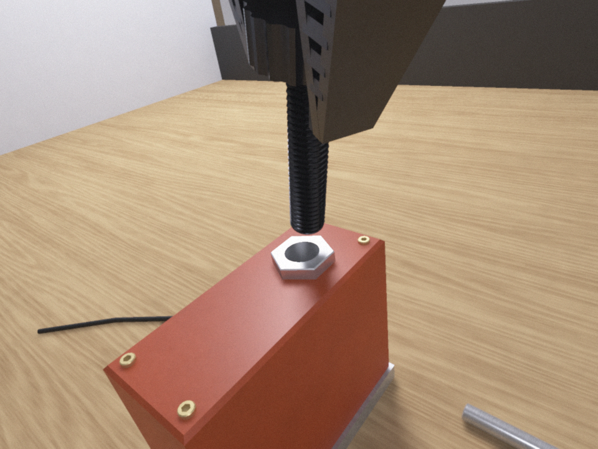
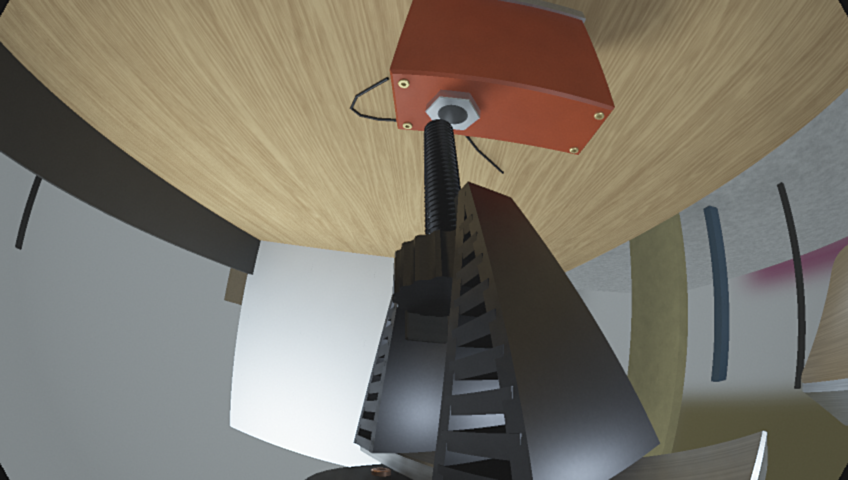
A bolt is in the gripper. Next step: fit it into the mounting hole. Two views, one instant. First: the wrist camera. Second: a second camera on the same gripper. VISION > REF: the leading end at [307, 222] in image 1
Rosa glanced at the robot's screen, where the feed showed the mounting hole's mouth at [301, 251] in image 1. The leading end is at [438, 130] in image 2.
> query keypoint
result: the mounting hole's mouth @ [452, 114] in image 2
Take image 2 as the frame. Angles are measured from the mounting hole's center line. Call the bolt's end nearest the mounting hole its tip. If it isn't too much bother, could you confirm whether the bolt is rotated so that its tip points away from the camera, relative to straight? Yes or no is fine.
Yes
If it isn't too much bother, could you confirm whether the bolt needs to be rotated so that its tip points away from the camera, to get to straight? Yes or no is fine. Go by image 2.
No
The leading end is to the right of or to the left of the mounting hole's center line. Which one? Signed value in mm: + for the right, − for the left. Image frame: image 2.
-5
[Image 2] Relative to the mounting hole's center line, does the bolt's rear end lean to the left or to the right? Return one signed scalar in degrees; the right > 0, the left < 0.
7
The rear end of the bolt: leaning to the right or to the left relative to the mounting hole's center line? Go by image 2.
Right
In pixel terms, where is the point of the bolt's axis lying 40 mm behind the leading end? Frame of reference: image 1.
[308, 120]
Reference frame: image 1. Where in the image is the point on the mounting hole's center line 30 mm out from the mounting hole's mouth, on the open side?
[288, 172]
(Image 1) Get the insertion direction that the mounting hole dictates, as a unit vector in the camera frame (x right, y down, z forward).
[0.13, 0.84, 0.52]
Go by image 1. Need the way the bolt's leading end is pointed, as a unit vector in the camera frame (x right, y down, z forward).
[-0.01, 0.68, 0.74]
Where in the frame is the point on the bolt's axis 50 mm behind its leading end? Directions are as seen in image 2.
[445, 237]
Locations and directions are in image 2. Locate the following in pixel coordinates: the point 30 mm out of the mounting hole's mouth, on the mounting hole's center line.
[446, 177]
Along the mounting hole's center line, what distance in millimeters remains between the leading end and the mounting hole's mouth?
9 mm
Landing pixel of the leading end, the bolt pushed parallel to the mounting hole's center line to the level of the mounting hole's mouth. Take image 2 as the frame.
[440, 113]
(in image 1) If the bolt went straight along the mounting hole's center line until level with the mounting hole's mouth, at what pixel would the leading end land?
[310, 244]
